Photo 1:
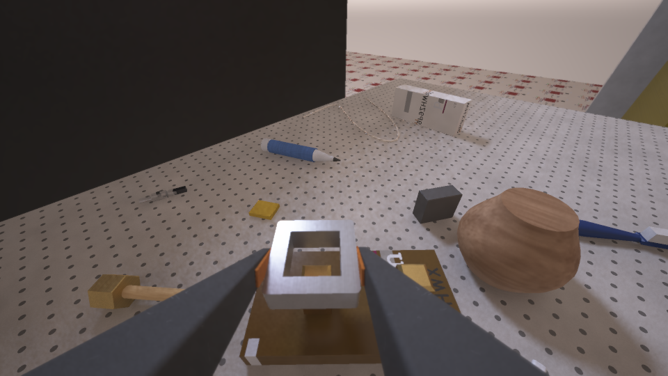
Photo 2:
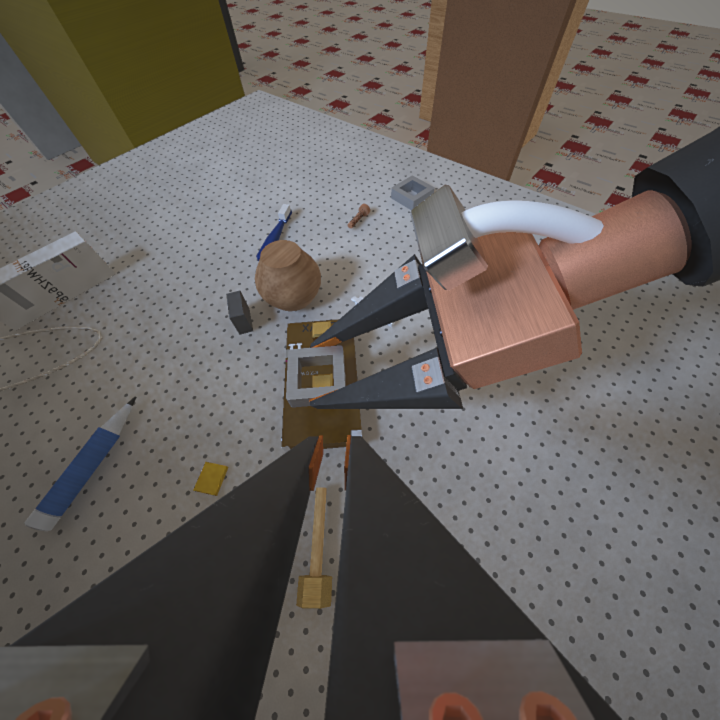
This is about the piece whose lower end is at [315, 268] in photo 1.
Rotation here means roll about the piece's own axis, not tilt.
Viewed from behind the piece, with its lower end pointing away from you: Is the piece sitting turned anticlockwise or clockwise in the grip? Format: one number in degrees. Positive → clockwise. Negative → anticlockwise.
0
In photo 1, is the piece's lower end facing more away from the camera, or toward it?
Away
